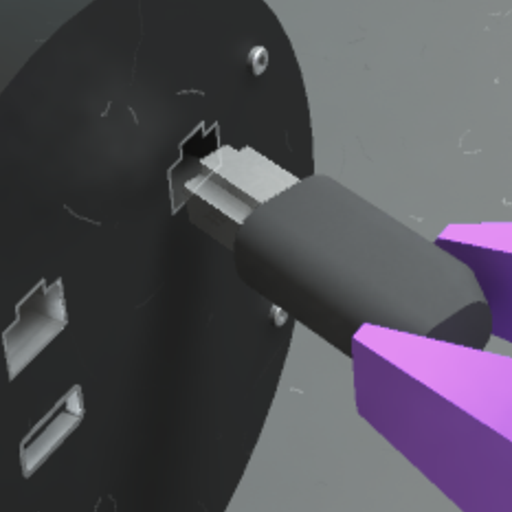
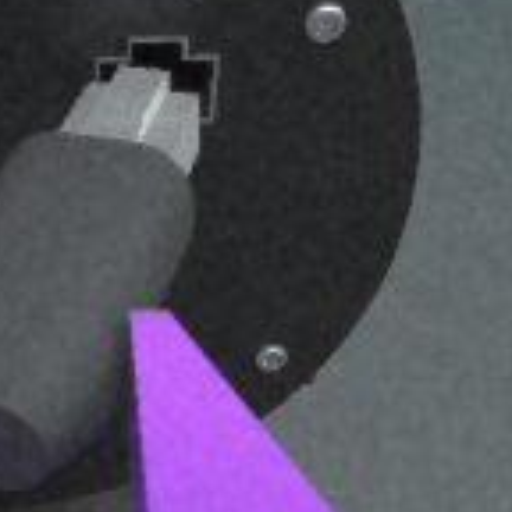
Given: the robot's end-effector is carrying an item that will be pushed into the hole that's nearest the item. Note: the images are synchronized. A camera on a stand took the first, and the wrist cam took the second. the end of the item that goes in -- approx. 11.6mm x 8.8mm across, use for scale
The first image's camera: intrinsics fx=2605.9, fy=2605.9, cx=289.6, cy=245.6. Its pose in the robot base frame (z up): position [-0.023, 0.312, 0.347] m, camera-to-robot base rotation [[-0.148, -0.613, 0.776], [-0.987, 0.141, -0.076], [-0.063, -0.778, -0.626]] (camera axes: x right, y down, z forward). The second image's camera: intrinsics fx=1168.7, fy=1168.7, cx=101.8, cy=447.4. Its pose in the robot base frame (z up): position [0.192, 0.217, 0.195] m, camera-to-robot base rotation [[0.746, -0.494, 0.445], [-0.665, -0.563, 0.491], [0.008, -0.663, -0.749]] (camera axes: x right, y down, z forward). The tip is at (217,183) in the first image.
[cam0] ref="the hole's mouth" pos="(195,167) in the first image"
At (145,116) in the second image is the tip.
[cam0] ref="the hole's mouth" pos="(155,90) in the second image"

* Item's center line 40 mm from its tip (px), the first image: (405,310)
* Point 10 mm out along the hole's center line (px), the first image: (255,187)
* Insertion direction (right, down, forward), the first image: [-0.85, -0.28, 0.44]
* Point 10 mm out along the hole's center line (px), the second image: (162,144)
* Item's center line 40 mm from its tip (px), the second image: (8,362)
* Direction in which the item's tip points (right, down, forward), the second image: [0.30, -0.69, 0.66]
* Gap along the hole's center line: 5 mm
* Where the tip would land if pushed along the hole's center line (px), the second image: (142,91)
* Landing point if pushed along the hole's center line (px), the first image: (189,173)

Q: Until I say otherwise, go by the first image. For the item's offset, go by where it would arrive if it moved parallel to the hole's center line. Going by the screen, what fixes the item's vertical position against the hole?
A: Bring it higher

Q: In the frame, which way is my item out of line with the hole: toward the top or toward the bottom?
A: bottom

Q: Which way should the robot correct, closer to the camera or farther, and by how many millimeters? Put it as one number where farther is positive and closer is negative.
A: +1 mm

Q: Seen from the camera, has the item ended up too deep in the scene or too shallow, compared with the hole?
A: Too shallow

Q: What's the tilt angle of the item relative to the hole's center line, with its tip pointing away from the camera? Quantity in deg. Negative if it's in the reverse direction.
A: +16

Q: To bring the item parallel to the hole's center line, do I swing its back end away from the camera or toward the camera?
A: Away

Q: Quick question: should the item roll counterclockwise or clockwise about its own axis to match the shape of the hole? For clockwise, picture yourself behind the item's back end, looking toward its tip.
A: Clockwise

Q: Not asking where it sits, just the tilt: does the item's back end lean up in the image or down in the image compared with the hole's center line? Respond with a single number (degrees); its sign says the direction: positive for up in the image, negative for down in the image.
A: -12

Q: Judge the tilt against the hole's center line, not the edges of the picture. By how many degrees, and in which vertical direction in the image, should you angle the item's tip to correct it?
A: 12° down
